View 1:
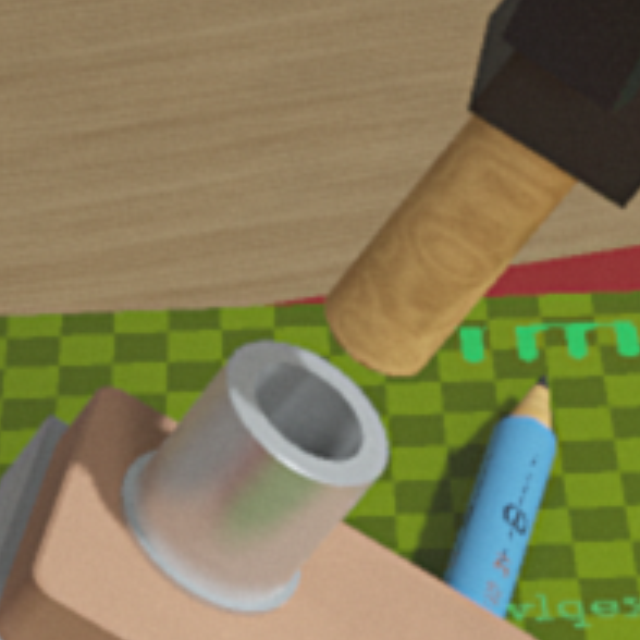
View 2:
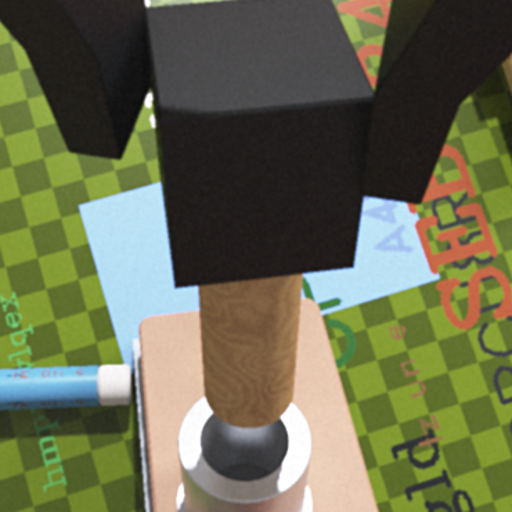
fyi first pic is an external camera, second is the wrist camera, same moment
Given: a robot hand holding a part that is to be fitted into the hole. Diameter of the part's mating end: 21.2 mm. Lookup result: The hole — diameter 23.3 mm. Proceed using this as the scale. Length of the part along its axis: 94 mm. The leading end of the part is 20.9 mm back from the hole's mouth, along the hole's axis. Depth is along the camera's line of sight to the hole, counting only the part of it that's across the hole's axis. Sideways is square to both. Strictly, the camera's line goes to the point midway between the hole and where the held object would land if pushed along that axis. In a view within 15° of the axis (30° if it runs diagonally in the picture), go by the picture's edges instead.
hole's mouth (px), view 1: (309, 411)
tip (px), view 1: (369, 337)
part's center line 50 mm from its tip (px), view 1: (527, 145)
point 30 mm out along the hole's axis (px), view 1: (399, 301)
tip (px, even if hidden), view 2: (248, 394)
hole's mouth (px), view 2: (244, 439)
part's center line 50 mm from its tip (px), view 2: (250, 247)
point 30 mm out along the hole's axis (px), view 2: (244, 370)
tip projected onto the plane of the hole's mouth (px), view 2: (248, 440)
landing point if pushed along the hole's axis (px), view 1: (306, 413)
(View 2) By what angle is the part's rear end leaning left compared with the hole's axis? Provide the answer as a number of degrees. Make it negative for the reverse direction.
0.1
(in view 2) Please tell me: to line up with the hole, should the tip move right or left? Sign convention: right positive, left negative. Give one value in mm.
-0.9
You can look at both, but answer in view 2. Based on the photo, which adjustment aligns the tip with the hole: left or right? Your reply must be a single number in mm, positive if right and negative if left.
-0.9
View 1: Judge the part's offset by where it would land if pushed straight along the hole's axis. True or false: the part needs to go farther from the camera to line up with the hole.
True
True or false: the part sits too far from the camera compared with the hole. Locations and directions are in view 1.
False
